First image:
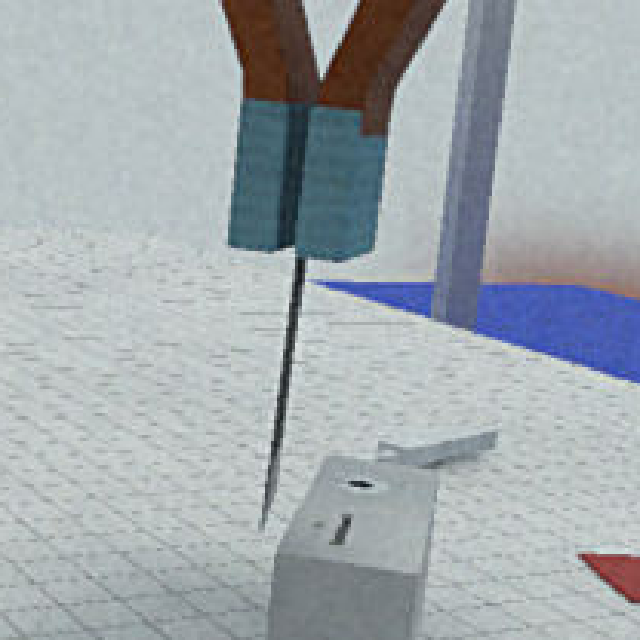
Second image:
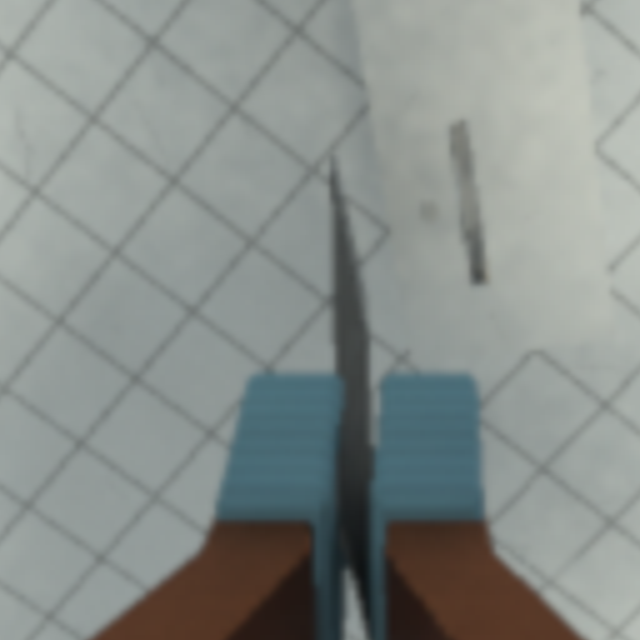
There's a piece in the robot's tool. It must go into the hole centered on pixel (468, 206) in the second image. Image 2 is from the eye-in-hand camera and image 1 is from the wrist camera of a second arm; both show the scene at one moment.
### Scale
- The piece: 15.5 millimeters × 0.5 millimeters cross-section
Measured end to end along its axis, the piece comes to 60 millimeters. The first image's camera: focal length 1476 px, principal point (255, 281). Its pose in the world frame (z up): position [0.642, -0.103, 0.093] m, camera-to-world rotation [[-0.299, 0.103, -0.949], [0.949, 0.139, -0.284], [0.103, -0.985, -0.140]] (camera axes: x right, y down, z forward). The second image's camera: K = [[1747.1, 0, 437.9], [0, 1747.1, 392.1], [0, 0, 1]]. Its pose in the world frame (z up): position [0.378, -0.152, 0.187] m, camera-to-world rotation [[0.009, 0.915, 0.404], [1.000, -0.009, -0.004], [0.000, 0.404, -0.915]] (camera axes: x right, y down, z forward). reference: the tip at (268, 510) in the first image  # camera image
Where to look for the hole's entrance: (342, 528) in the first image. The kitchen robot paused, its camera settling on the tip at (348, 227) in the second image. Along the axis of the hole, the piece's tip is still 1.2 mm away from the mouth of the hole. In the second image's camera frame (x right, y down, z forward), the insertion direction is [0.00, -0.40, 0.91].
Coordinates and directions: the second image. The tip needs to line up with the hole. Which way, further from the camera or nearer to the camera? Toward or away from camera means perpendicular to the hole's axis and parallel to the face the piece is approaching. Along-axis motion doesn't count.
Nearer
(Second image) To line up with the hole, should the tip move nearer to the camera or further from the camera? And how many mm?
2 mm nearer
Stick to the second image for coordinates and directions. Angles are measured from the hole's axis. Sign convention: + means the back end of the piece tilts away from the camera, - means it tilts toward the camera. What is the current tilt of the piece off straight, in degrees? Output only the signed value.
+7
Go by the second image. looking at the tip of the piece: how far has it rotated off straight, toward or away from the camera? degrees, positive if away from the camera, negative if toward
-7°
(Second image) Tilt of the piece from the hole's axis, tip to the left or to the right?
Left
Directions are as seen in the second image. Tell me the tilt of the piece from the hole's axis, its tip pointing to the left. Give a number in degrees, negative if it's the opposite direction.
4
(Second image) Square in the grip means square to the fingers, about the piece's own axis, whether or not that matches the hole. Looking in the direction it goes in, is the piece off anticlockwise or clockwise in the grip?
anticlockwise
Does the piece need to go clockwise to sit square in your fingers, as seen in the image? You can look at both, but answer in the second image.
Yes
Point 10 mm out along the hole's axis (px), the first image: (349, 465)
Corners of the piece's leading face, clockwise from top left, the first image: (273, 490), (276, 491), (262, 531), (259, 530)
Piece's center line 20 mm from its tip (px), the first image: (284, 388)
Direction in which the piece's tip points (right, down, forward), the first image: [-0.12, 0.95, 0.27]
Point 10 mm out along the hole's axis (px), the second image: (470, 239)
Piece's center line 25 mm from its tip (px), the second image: (353, 356)
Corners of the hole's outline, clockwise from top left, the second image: (449, 125), (464, 123), (486, 284), (472, 285)
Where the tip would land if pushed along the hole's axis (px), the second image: (349, 223)
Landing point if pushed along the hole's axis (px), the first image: (267, 517)
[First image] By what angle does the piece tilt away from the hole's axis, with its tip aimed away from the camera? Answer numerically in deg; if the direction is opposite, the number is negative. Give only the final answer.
8
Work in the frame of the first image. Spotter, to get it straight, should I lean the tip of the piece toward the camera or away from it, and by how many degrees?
Toward the camera, 8°
